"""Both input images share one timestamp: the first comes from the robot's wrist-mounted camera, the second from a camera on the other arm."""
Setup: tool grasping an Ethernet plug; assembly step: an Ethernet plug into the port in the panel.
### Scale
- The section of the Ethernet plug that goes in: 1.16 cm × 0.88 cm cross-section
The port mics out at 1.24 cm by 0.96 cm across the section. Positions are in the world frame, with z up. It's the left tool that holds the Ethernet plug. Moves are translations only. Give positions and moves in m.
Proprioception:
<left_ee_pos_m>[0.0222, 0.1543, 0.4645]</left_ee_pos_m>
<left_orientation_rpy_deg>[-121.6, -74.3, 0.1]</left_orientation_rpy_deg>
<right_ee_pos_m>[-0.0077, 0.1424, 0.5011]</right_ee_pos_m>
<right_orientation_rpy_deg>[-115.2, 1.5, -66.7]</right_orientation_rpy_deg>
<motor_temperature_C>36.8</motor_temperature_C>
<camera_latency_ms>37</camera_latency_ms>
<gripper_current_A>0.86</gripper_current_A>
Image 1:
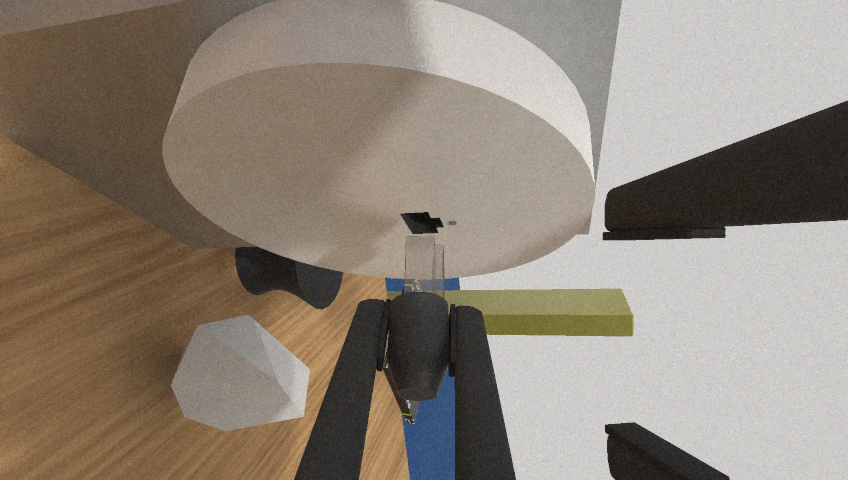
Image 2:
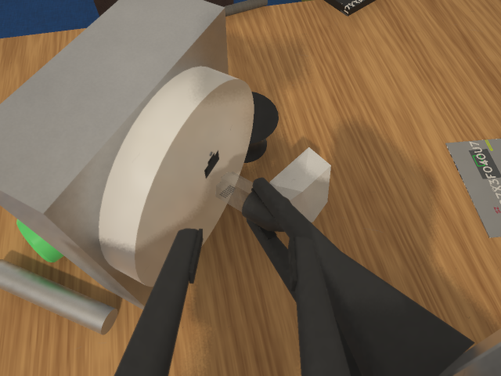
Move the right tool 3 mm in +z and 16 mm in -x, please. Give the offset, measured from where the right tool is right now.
[-0.0160, 0.0000, 0.0030]
